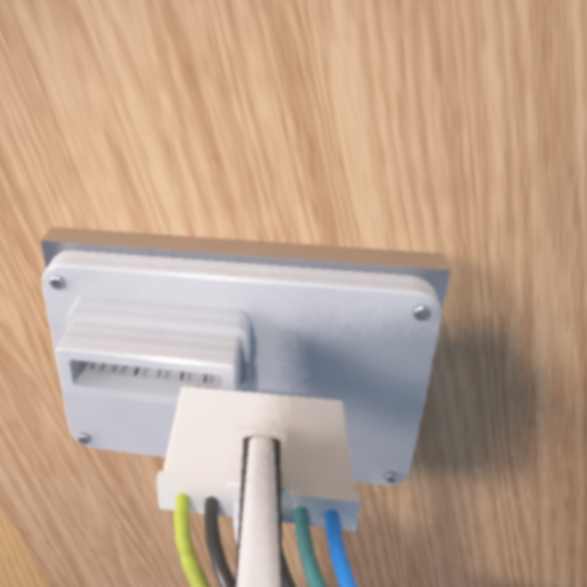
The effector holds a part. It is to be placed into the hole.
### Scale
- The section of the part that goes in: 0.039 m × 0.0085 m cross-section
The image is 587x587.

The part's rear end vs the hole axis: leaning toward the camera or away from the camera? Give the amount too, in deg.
0°
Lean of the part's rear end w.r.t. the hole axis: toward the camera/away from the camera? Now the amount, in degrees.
0°
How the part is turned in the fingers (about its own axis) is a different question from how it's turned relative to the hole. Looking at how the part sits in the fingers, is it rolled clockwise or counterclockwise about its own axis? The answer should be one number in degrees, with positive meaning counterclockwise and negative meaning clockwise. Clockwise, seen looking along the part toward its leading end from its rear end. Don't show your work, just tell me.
0
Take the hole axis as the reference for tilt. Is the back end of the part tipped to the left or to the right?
right
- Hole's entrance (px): (145, 380)
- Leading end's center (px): (261, 405)
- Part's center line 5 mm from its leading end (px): (260, 423)
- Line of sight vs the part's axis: 49°
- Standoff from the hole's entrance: 1.7 mm
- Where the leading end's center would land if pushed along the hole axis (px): (261, 399)
